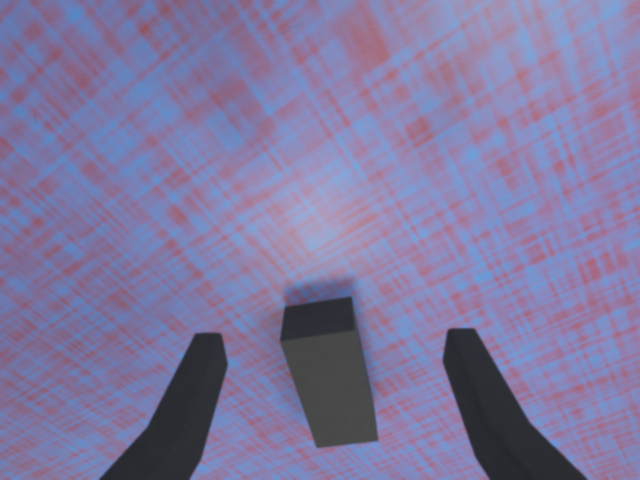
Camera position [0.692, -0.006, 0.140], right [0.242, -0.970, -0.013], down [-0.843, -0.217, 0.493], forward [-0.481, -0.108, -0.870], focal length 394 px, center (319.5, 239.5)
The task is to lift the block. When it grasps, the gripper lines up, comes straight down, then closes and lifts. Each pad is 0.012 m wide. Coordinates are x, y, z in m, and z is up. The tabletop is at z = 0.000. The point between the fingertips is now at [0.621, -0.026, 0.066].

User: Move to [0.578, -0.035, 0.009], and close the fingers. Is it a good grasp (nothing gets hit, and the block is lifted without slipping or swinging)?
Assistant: Yes.

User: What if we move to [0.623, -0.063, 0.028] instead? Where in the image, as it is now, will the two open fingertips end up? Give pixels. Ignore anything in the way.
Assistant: [353, 286] and [516, 282]
